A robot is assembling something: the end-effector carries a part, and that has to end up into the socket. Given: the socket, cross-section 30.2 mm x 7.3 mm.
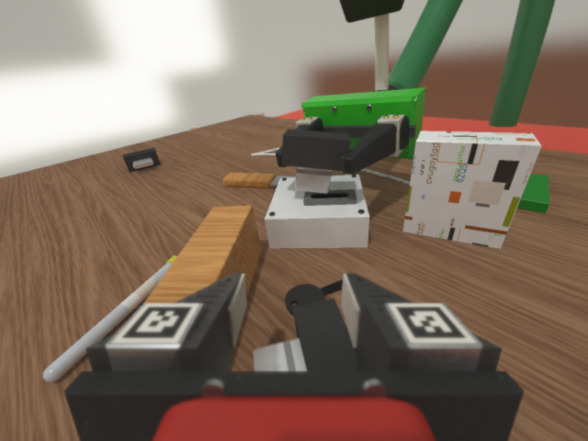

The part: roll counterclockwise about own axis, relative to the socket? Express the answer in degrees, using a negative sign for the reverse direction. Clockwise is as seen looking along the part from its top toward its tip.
-1
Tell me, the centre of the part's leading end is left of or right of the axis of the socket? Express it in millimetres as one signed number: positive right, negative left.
-14.7
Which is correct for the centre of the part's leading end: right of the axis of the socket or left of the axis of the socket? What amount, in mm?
Left, 14.7 mm
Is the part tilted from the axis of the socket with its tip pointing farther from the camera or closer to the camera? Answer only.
Closer
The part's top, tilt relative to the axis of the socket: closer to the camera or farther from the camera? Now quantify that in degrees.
Farther, 4°
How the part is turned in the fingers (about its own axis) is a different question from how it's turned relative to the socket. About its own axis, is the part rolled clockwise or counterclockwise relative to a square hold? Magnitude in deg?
Counterclockwise, 28°
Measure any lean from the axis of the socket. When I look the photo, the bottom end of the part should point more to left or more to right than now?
right
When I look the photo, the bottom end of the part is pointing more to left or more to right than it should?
left
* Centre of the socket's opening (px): (329, 195)
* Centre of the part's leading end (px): (311, 190)
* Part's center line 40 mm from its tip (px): (316, 142)
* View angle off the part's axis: 68°
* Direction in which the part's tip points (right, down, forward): [-0.06, 0.87, 0.48]
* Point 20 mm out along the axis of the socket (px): (329, 173)
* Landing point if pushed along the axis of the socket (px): (312, 195)
